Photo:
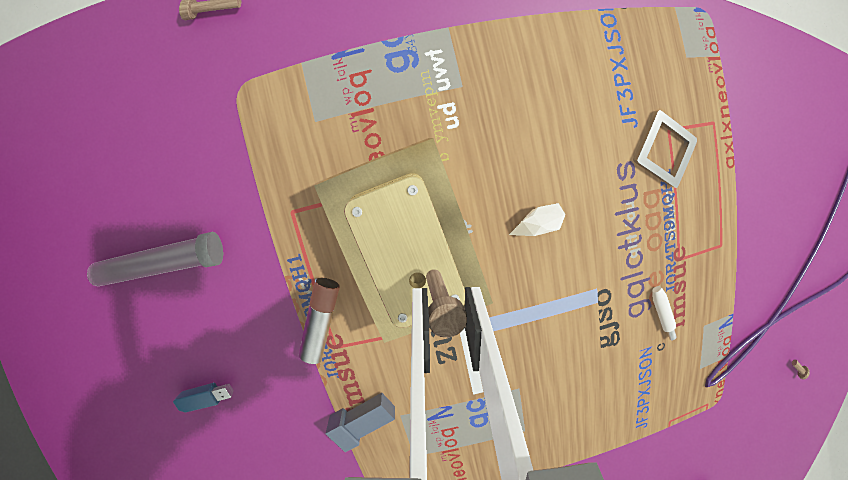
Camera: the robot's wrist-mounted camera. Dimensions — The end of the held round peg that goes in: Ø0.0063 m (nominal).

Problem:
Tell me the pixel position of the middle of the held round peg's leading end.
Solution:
[433, 276]
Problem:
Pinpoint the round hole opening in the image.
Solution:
[417, 280]
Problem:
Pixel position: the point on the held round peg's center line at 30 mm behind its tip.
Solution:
[446, 314]
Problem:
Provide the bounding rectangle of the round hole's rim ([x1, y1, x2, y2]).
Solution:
[409, 272, 426, 288]
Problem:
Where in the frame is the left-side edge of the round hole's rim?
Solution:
[409, 281]
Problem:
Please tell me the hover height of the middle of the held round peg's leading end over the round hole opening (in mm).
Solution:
11.0 mm
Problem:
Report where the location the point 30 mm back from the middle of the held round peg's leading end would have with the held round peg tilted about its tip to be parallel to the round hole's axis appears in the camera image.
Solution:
[439, 306]
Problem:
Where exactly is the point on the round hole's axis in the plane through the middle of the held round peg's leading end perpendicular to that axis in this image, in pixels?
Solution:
[418, 289]
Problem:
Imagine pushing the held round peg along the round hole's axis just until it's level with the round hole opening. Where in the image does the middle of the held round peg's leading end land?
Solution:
[431, 268]
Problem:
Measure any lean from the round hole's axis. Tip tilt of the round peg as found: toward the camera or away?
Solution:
As found, the tip is tilted 6° toward the camera.
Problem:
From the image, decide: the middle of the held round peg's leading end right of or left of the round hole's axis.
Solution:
right
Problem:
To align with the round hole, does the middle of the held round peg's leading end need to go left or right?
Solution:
left
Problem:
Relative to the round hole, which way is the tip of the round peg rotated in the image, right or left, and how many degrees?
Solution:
Left, 3 degrees
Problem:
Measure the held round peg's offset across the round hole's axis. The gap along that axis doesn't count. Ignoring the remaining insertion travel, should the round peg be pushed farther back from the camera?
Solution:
Yes.
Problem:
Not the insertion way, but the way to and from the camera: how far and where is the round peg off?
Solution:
4.7 mm too close to the camera
